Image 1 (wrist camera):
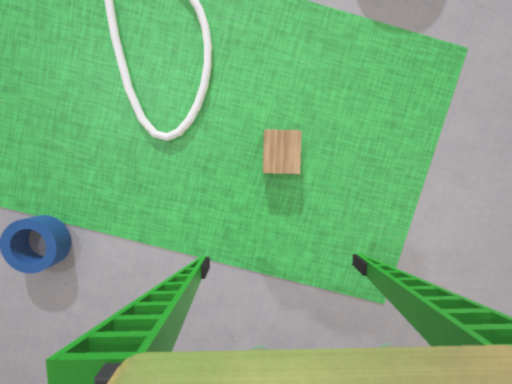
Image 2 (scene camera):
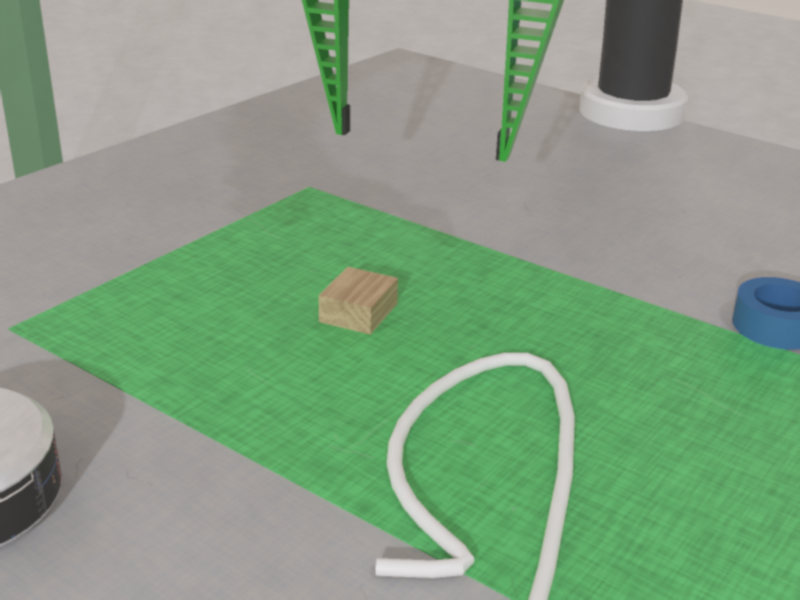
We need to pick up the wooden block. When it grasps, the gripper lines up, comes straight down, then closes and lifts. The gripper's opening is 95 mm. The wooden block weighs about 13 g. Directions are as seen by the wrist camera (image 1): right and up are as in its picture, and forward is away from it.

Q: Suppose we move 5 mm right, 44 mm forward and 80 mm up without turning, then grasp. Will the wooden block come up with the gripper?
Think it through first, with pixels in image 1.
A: Open fingertips: (225, 151) and (338, 150)
Their height above the table: 26 mm
Way in: clear.
Between the pads: nothing. They close 9 mm short of it.
Answer: No.

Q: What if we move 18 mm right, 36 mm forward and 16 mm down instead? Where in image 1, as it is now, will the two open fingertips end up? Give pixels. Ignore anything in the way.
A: (240, 269) and (357, 267)

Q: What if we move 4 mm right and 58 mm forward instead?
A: (226, 244) and (332, 242)

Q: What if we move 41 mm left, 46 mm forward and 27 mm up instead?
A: (171, 214) and (283, 213)

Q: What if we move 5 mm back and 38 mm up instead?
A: (208, 205) and (355, 203)

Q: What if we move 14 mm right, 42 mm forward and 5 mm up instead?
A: (236, 241) and (350, 239)

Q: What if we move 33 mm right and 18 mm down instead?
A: (259, 288) and (401, 286)

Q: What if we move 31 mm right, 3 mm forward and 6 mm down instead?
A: (256, 269) and (395, 267)
